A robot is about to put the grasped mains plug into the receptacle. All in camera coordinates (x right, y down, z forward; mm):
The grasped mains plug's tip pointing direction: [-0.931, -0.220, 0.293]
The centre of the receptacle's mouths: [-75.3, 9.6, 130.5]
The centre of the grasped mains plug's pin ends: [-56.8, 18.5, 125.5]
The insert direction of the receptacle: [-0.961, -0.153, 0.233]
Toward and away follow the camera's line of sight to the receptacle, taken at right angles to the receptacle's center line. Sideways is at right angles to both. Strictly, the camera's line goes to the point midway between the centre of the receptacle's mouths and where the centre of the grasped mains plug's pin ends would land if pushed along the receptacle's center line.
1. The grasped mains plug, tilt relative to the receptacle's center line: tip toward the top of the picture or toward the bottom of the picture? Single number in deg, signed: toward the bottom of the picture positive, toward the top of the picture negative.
-4.8

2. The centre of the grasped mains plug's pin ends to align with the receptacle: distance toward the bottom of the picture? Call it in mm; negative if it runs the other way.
-5.8

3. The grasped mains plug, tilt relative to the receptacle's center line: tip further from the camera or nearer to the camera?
further
